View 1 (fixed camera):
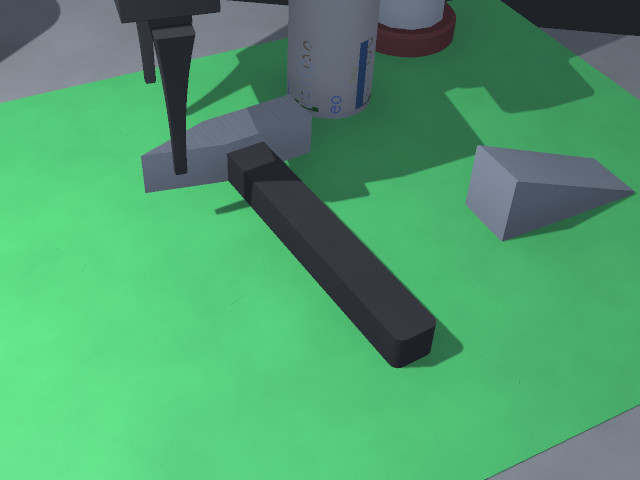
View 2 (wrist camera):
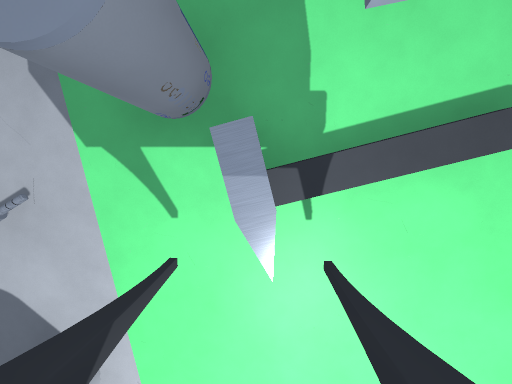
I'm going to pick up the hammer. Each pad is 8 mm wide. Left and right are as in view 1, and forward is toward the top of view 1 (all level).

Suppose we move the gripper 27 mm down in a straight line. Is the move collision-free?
Yes
